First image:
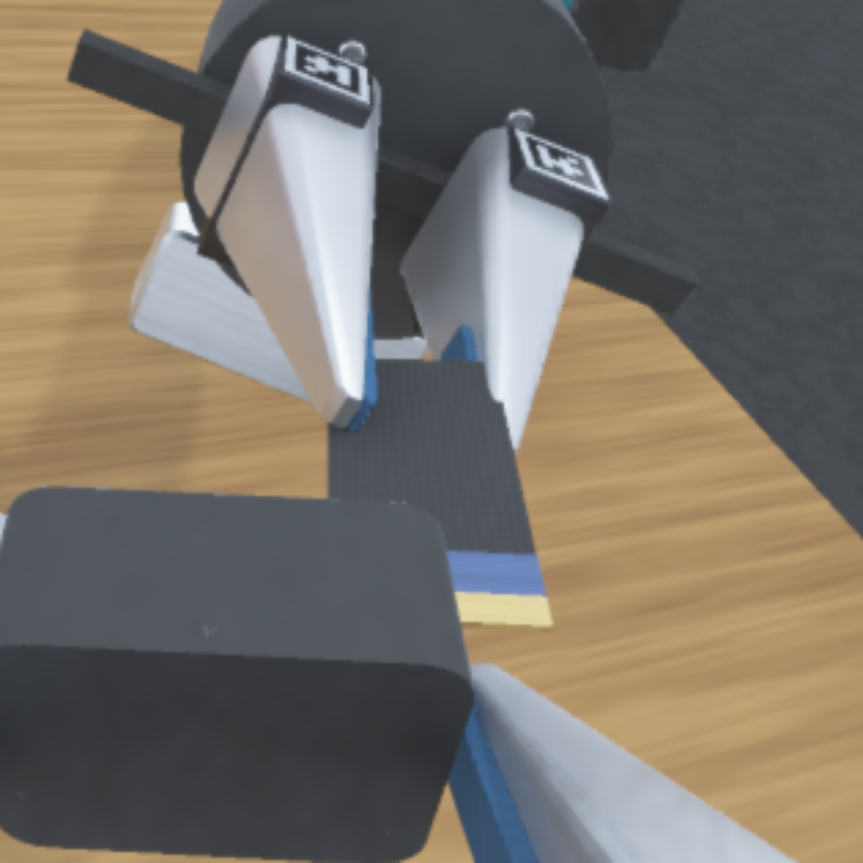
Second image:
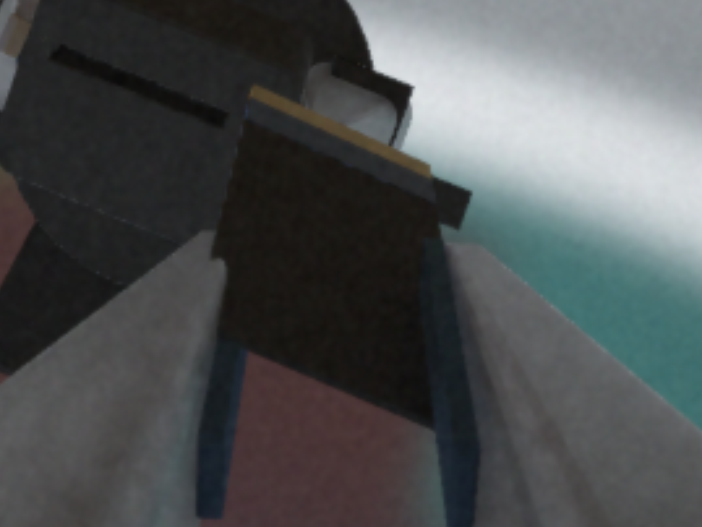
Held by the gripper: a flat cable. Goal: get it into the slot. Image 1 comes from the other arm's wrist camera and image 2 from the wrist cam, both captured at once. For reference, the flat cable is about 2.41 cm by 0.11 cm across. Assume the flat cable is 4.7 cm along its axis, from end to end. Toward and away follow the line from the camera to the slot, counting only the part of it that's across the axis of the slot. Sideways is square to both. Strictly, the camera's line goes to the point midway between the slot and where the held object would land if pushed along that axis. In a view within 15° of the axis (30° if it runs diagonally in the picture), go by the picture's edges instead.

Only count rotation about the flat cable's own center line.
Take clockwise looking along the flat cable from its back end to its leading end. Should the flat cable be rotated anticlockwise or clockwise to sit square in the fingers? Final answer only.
Anticlockwise

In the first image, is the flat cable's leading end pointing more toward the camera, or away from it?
Toward
